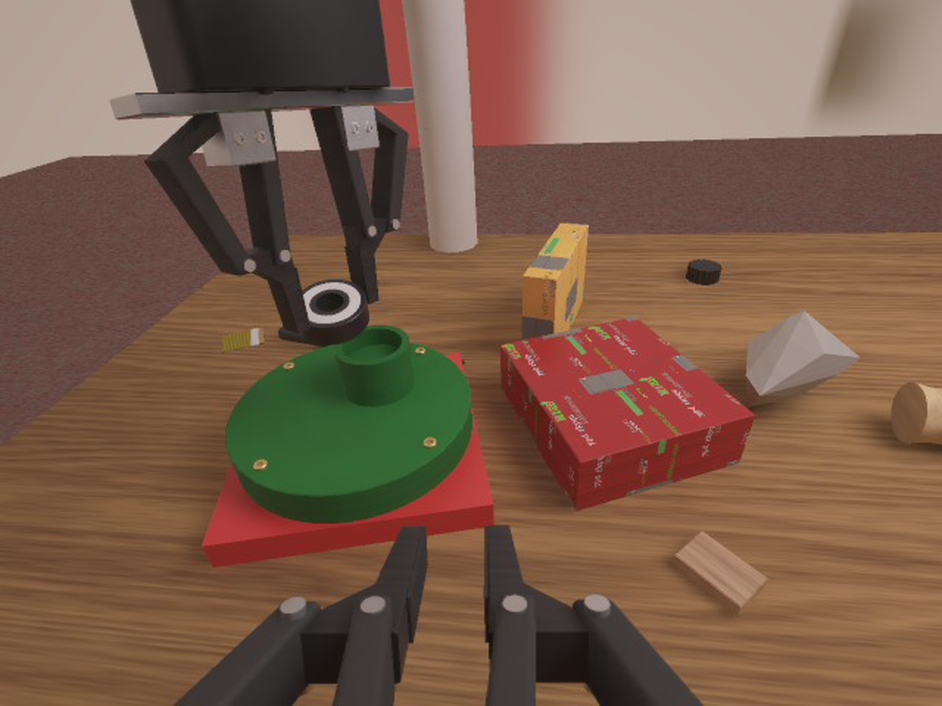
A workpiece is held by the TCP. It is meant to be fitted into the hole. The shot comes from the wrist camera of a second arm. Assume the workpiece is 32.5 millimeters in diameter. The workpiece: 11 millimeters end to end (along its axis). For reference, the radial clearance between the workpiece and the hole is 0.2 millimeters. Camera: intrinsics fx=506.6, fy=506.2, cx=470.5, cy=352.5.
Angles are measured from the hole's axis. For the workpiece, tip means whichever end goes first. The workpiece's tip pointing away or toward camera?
away

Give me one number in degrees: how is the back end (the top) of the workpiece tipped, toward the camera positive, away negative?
+14.7°

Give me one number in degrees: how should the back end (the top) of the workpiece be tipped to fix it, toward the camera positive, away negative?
-14.7°

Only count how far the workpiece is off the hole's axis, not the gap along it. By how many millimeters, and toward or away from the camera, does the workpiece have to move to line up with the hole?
27.7 mm away from the camera.

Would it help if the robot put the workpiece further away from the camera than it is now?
Yes

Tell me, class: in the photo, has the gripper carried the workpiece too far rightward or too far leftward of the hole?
It has carried it too far leftward.
